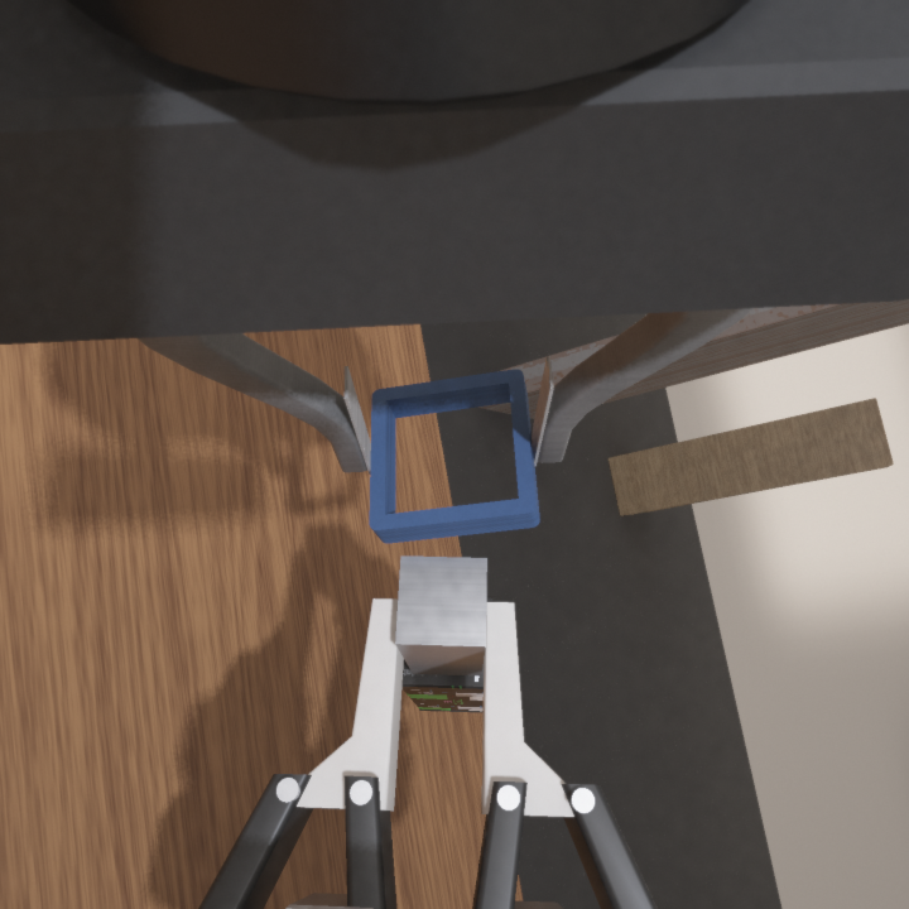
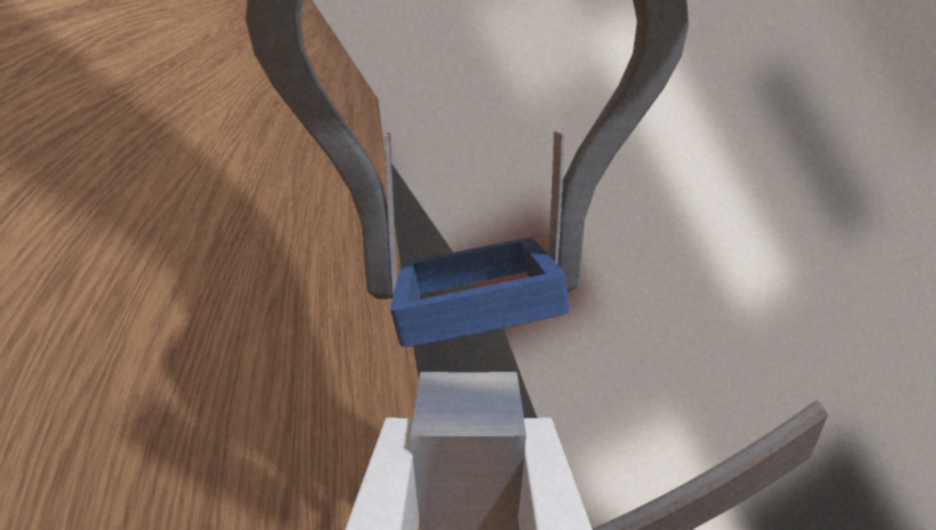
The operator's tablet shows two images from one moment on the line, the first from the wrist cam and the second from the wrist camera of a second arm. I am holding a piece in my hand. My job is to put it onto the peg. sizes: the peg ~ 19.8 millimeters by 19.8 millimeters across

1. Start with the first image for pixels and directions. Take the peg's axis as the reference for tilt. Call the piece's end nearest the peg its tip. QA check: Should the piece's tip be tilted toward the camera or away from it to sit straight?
The tip should be tilted 5° away from the camera.
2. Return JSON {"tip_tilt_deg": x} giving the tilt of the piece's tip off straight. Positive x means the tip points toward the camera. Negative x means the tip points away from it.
{"tip_tilt_deg": 5}
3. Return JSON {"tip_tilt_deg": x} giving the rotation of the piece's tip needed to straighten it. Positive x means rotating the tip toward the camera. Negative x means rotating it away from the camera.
{"tip_tilt_deg": -5}
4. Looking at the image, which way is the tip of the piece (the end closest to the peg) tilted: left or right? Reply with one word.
right
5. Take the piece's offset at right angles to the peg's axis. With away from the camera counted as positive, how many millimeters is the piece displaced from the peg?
30.0 mm
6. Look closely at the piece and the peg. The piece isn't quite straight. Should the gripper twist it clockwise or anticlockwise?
clockwise
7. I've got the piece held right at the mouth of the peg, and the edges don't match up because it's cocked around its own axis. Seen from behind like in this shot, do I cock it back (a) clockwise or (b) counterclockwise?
a
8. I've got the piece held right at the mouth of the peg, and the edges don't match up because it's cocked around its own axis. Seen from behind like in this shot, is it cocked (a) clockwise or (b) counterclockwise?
b
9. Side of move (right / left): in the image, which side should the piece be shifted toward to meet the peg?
Left
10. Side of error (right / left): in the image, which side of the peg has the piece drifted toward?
Right
